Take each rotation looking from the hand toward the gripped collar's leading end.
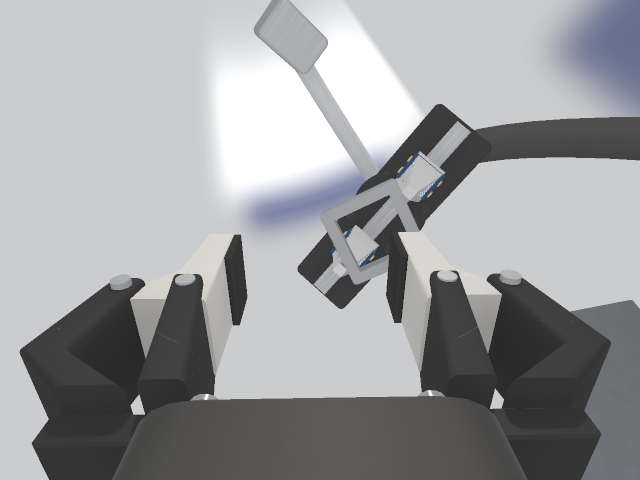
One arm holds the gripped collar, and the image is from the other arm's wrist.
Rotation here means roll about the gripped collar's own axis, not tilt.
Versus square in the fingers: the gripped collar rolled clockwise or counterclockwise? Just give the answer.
counterclockwise
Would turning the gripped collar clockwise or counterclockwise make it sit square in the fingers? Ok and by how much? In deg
clockwise, 24°
